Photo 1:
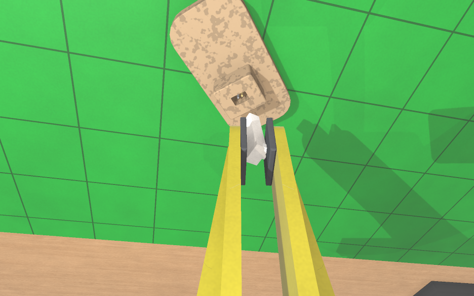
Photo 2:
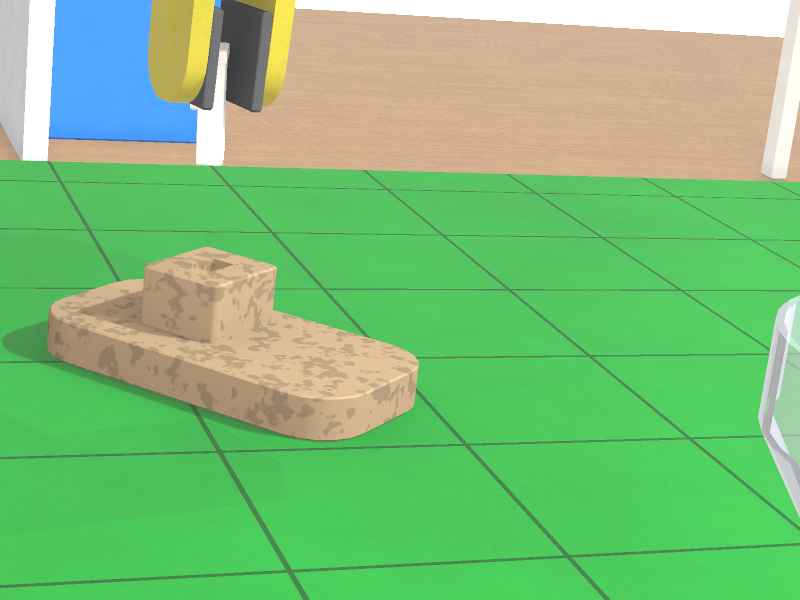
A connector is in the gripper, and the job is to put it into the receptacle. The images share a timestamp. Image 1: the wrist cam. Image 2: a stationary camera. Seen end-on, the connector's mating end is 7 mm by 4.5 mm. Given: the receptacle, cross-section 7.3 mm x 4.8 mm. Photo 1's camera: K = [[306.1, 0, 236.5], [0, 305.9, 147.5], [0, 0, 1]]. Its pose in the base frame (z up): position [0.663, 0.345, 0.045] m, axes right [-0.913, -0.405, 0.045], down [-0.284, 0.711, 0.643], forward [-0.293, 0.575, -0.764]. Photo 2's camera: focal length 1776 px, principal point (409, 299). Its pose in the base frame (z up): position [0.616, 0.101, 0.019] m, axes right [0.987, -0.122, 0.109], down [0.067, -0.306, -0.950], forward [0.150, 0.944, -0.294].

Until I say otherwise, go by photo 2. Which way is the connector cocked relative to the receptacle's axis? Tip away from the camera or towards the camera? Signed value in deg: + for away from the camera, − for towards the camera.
1
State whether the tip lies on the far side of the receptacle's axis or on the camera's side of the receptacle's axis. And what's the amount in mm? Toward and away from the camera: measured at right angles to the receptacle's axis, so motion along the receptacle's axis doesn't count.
camera's side, 2.6 mm
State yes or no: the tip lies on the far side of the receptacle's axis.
no
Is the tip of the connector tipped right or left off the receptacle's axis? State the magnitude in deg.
right, 2°
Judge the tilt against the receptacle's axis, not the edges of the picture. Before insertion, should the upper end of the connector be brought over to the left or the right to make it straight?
right
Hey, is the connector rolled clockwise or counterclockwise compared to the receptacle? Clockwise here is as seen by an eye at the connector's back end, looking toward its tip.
counterclockwise
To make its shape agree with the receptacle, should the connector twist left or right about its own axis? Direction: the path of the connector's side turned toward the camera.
left
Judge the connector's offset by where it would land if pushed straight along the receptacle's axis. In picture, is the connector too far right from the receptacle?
No
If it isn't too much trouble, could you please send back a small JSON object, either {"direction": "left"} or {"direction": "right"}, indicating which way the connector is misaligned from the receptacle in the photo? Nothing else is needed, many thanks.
{"direction": "left"}
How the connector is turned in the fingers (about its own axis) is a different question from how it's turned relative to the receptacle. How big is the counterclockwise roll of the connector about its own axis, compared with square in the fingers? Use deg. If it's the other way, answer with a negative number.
-28
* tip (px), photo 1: (249, 120)
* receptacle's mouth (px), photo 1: (240, 98)
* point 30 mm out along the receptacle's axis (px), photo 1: (244, 140)
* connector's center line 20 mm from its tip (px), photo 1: (256, 154)
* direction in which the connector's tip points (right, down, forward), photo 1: [-0.09, -0.65, 0.76]
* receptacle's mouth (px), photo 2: (211, 265)
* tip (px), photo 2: (210, 161)
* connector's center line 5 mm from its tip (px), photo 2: (210, 133)
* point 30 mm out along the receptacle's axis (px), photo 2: (224, 100)
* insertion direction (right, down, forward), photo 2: [-0.11, 0.95, 0.29]
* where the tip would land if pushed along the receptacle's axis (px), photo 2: (201, 268)
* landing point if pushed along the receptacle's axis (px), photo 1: (246, 95)
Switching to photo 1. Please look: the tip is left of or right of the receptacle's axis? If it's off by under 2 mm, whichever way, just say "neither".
right
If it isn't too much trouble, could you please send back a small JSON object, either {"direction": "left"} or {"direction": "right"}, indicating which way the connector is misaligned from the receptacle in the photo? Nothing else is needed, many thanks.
{"direction": "right"}
